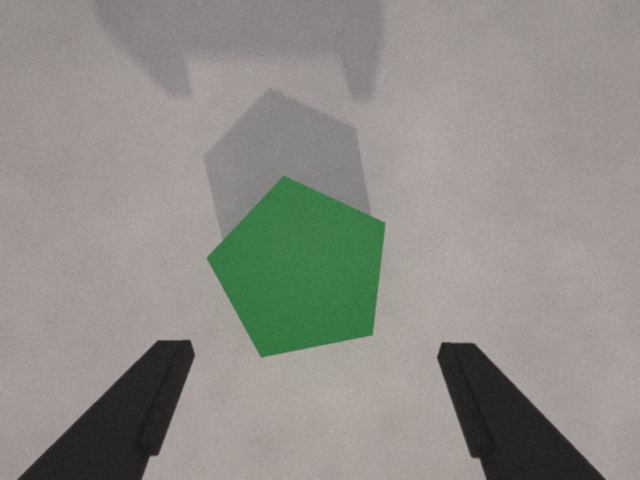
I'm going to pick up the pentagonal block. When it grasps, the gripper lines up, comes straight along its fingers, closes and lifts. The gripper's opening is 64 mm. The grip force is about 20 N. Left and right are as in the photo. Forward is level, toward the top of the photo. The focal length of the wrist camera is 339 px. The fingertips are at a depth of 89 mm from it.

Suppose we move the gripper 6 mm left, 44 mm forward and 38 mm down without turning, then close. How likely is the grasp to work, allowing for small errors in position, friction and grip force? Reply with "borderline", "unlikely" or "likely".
unlikely

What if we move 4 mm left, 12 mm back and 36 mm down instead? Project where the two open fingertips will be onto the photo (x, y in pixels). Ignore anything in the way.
(217, 352) and (392, 353)
